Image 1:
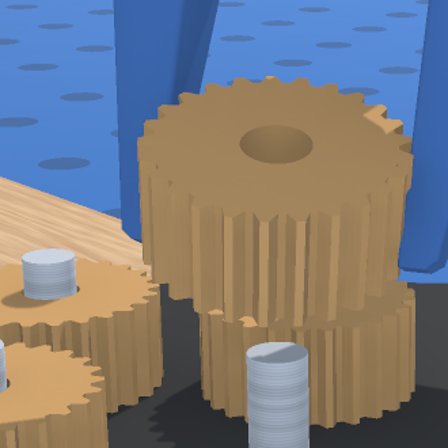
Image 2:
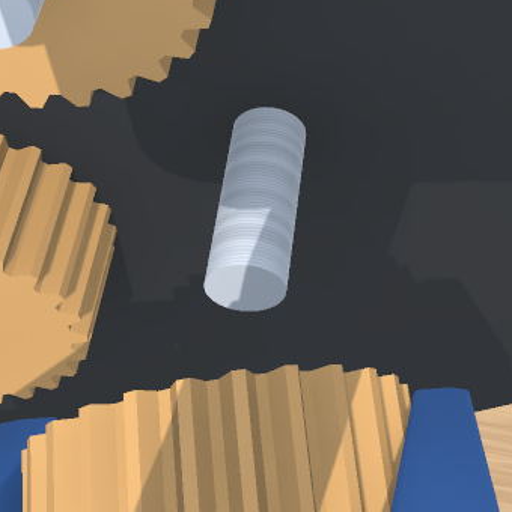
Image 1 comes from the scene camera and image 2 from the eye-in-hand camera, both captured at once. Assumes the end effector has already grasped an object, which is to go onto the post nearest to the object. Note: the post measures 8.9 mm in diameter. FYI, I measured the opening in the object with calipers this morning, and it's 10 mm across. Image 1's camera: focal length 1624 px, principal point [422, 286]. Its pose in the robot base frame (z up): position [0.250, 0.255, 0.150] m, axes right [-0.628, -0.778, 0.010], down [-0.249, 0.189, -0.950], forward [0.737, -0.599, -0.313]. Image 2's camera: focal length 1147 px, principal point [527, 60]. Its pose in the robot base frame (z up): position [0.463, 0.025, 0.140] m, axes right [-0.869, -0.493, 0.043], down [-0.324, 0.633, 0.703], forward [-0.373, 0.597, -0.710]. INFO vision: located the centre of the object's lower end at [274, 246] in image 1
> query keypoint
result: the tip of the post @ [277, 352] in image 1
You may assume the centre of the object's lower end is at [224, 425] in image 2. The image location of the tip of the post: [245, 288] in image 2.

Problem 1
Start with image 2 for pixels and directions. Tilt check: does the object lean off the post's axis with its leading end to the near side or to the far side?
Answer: Near side
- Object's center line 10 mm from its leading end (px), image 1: [275, 187]
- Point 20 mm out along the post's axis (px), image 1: [274, 219]
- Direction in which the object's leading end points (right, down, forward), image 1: [-0.07, 0.80, 0.60]
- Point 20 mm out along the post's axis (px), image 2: [218, 460]
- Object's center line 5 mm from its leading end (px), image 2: [229, 476]
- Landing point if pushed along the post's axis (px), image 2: [245, 289]
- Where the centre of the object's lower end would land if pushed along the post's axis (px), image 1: [276, 352]
